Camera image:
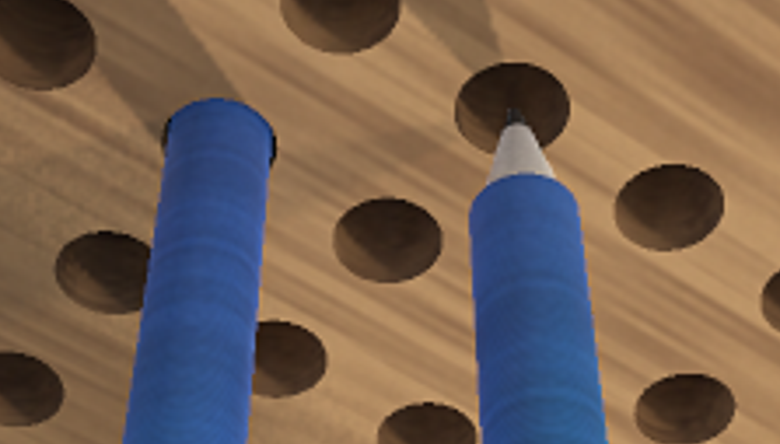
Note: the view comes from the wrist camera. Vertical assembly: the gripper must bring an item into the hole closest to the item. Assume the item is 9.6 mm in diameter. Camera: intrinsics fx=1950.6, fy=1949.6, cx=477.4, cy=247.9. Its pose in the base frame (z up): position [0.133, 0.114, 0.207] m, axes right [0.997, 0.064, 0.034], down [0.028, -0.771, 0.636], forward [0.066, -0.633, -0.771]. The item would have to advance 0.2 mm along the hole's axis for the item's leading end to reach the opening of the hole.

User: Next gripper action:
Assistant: It's lined up and straight, so slide it straight in.

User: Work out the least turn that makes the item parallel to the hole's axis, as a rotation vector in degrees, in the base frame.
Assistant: [0, 0, 0]

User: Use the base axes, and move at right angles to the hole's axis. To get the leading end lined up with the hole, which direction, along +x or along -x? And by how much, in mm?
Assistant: 0.2 mm -x

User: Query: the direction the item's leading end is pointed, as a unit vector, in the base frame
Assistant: [0.00, 0.00, -1.00]
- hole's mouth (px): (512, 110)
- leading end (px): (514, 111)
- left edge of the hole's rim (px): (454, 115)
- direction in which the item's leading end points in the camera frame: [-0.04, -0.64, 0.77]
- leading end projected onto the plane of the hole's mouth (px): (514, 110)
